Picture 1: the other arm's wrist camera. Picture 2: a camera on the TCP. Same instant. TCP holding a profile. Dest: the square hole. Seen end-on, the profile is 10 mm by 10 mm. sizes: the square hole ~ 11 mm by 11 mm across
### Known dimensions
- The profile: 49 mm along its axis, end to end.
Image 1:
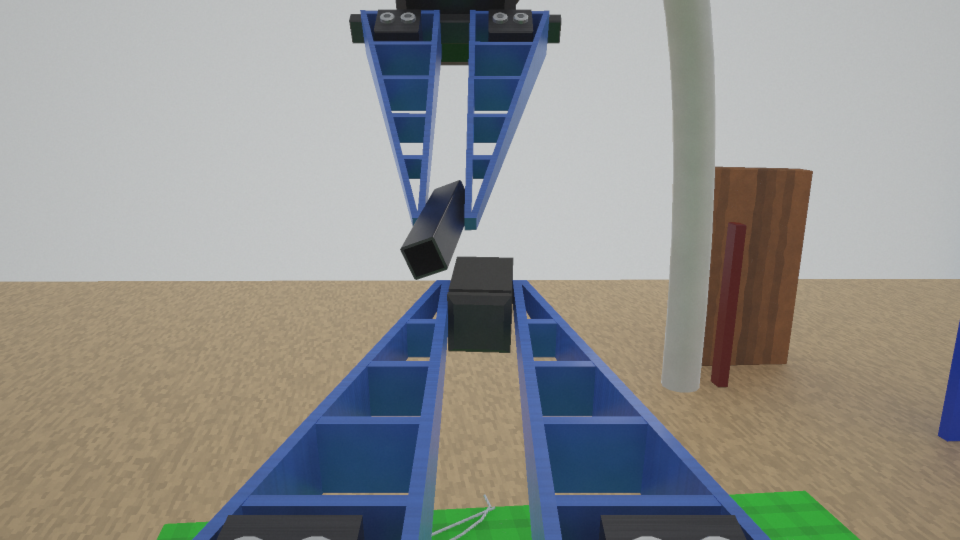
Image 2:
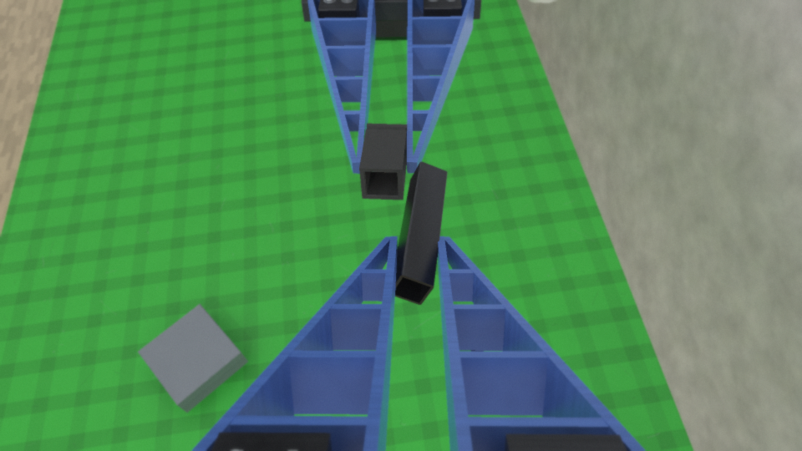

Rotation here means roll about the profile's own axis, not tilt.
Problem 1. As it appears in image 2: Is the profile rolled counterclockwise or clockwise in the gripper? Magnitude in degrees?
23° clockwise
